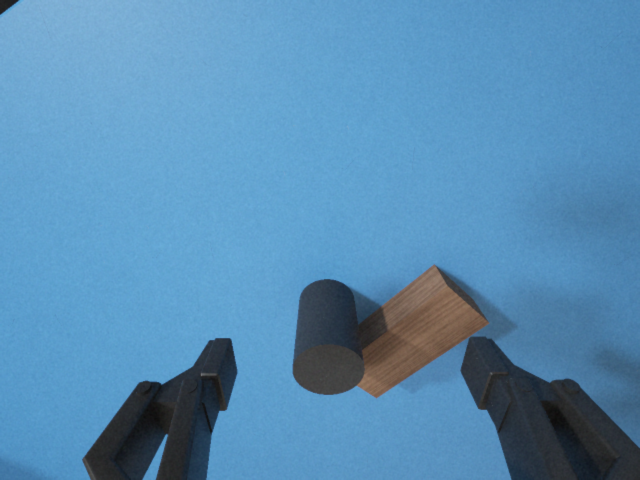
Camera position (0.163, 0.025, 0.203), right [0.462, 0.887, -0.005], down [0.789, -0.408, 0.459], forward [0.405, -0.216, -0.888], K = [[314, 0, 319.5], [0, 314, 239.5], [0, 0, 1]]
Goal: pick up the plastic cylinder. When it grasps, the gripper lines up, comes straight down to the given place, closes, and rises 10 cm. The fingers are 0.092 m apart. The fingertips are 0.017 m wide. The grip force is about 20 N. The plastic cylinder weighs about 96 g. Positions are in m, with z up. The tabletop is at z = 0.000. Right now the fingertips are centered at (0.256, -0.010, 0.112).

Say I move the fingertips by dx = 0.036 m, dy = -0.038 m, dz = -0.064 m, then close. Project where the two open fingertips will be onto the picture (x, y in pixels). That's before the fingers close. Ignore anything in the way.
(242, 333) and (382, 332)

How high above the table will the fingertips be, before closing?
0.048 m

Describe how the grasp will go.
It's held firmly, and lifts cleanly.
